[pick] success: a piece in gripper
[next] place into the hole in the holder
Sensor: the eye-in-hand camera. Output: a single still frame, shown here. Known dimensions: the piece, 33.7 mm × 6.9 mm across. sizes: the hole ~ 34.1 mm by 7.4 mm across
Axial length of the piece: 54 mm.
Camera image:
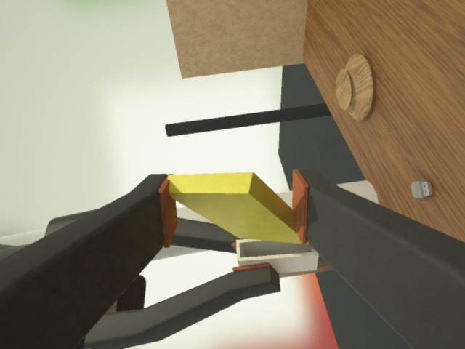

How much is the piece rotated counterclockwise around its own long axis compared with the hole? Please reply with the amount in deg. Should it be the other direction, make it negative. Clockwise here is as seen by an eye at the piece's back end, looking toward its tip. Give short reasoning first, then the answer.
Across its tip, its midline runs from [272, 241] to [275, 225]
Matched to the hole, that would run from [274, 241] to [273, 226]
So it's rolled about 16° clockwise
Answer: -16

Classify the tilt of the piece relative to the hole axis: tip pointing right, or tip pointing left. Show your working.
Tip at [273, 233]
50 mm back along its center line: [211, 188]
If it were straight, that would be at [263, 173]
The difference has a component of 53.8 px left
At about 3.12 px/mm, that's 53.8 / 3.12 = 17.2 mm
Its back end leans asin(17.2 / 50) = 20° that way, so its tip points right
Answer: right

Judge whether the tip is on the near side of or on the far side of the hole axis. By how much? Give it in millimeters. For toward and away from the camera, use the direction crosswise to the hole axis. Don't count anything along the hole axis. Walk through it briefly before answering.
Tip at [273, 233], hole at [276, 247]
Gap along the axis ≈ 11.5 mm
Pushed straight in, it lands at [275, 242]
Its miss has a component of 4.5 px to the far side
Scale that way ≈ 2.07 px/mm
Offset = 4.5 / 2.07 = 2.2 mm
Answer: far side, 2.2 mm

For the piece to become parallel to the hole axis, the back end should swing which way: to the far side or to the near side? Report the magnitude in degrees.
0°

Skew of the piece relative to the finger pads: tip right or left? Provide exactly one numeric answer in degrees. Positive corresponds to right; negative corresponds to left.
29

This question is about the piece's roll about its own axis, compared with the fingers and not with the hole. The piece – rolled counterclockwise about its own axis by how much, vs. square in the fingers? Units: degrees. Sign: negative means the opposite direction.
-16

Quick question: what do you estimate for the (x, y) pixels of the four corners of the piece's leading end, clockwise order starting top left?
[242, 223], [312, 228], [310, 244], [239, 238]

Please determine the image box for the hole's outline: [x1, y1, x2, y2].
[239, 236, 314, 257]

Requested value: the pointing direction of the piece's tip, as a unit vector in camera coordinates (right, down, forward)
[0.50, 0.43, 0.76]

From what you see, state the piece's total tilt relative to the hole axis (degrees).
20°
